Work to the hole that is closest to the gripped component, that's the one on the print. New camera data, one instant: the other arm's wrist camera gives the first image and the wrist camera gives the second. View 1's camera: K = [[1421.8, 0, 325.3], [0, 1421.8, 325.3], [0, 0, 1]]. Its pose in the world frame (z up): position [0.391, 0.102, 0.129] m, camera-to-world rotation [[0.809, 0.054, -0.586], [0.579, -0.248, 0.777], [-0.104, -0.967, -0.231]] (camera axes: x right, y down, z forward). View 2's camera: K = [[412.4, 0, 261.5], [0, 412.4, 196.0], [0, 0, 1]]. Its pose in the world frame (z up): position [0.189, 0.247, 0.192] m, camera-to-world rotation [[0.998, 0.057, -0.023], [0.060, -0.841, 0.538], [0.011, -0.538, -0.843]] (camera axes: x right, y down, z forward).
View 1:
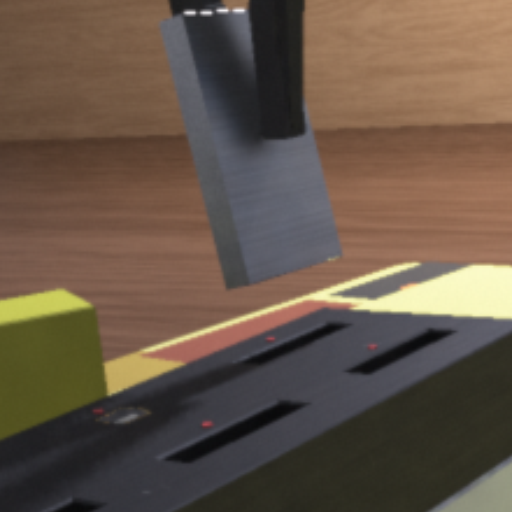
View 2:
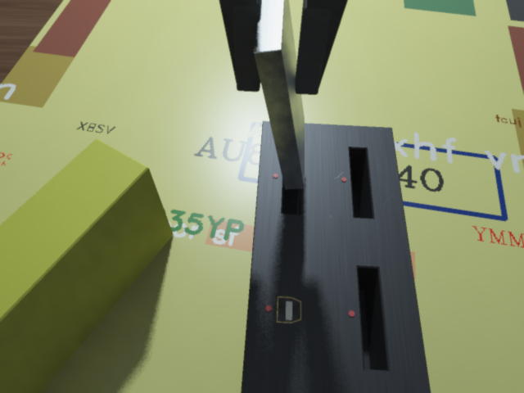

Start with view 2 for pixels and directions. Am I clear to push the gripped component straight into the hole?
Not yet. Tilt the gripped component's rear end 11.1 degrees right, pivoting on its bottom. Then guide it straight in.

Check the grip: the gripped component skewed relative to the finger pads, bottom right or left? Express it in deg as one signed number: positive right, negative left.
11.0

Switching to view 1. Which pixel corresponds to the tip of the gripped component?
[287, 272]

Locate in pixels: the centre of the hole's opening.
[294, 342]

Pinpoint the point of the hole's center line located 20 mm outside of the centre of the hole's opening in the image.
[285, 255]

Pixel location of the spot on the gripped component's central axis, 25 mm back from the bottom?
[259, 163]

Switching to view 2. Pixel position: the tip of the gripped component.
[295, 152]

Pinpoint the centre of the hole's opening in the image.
[292, 177]

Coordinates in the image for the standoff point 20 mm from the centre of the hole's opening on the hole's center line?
[296, 146]

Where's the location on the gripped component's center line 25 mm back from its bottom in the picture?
[287, 104]

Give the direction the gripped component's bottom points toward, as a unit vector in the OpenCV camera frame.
[0.18, 0.56, 0.81]

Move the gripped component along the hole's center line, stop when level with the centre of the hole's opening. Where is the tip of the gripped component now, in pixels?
[292, 177]

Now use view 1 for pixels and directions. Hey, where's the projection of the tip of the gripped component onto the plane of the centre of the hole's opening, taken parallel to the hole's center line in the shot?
[294, 342]
